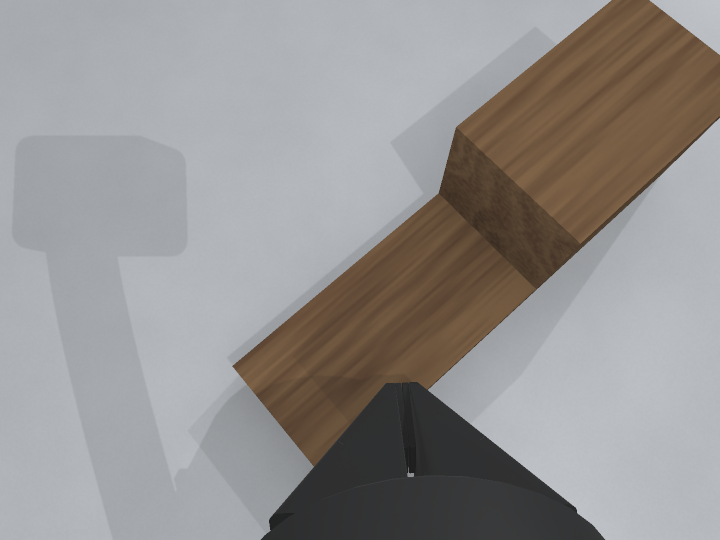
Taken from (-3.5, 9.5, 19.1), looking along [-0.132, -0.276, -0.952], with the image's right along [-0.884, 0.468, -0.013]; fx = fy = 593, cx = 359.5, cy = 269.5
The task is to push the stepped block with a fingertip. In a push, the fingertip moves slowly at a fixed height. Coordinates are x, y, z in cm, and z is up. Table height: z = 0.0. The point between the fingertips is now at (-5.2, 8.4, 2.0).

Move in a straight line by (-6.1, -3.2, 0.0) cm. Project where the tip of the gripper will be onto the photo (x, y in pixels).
(522, 210)

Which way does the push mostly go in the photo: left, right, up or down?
up

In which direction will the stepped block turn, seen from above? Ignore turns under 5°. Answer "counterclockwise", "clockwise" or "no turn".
no turn
